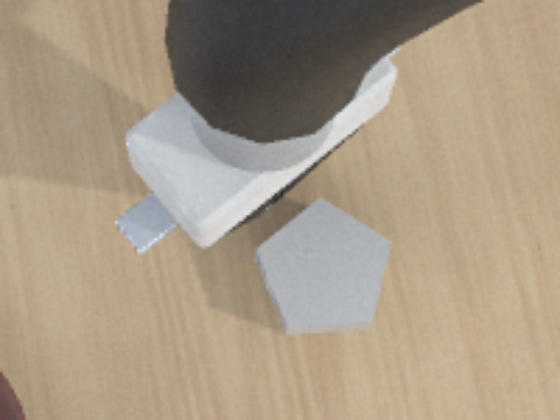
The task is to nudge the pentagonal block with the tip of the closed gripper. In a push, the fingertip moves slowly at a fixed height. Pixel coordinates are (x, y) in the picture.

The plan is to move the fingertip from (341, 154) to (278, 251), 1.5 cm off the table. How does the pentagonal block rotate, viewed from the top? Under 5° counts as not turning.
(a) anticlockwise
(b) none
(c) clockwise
a
